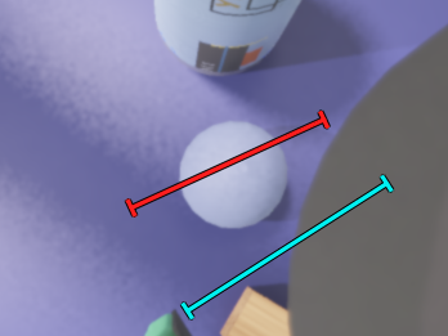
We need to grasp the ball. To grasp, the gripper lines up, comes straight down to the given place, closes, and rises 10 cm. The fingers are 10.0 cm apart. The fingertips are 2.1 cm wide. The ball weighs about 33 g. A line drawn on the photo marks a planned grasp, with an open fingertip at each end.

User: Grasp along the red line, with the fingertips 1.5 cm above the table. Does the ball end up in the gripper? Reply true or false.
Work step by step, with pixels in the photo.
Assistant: Open fingertips: (131, 207) and (323, 119)
Way in: clear.
The fingers overlap it by 3.2 cm from their tips.
Width at the pads: 4.7 cm
Once gripped, the pads press on it head-on.
Weight: about 33 g
Center of mass: (232, 175), 0.6 cm horizontally from the middle of where it's gripped
The pads can hold that.
Answer: true
